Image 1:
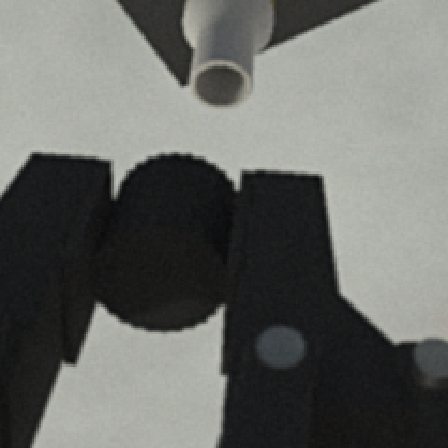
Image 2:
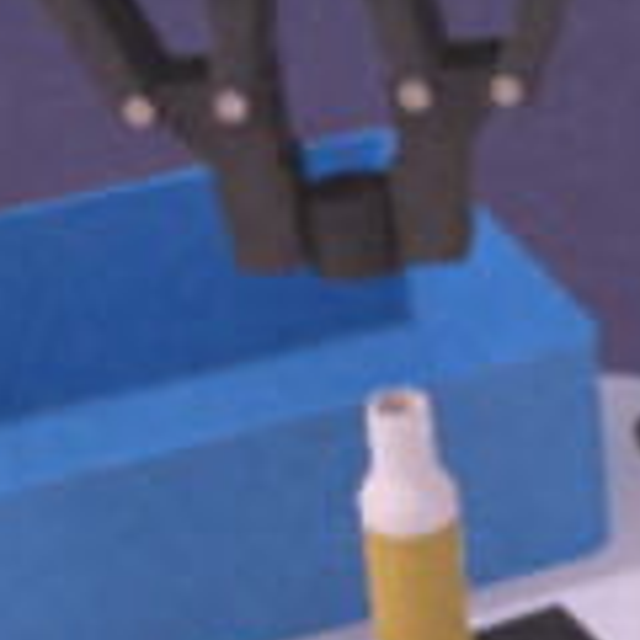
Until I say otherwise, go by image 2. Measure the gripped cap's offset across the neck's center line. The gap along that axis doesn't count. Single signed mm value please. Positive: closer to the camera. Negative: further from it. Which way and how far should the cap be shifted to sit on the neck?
1
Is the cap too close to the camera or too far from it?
Too far
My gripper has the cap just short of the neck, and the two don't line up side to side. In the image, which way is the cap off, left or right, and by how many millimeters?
Left, 4 mm
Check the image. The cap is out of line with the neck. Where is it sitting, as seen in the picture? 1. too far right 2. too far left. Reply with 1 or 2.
2
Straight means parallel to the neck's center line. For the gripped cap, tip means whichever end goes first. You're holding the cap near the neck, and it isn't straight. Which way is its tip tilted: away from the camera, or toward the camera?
toward
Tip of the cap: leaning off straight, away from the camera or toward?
Toward
